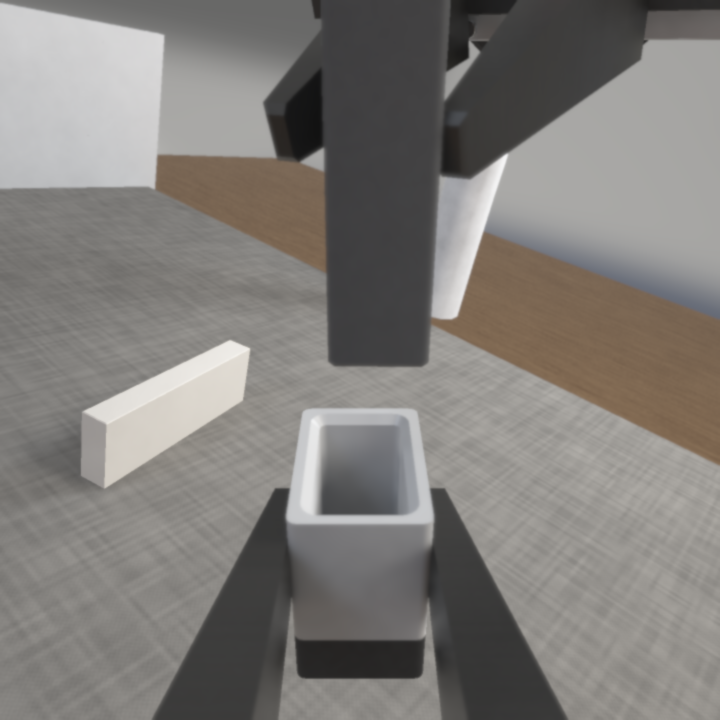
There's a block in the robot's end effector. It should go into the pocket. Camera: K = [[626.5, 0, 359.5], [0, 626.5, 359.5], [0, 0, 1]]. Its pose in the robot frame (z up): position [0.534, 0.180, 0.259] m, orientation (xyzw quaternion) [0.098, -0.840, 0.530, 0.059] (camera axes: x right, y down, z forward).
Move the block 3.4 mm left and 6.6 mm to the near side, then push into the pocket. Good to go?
Yes. It's already straight, so go ahead.
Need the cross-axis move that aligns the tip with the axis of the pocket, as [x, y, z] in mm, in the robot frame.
[2.7, 6.9, -0.8]
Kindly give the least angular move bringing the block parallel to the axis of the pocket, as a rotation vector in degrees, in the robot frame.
[0, 0, 0]
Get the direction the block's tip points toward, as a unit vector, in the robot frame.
[-0.20, -0.02, -0.98]
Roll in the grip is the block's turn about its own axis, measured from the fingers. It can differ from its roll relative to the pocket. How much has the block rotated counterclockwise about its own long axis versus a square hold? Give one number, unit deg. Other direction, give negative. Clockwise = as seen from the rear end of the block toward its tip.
29
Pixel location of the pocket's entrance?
[360, 458]
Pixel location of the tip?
[376, 333]
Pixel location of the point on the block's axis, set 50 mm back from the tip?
[381, 72]
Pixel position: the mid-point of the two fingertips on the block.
[358, 142]
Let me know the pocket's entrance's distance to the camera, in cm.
14.0 cm
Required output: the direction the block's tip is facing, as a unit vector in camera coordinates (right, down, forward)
[0.00, 0.90, 0.44]
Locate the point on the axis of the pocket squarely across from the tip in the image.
[360, 346]
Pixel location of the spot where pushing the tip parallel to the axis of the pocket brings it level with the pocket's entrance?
[375, 441]
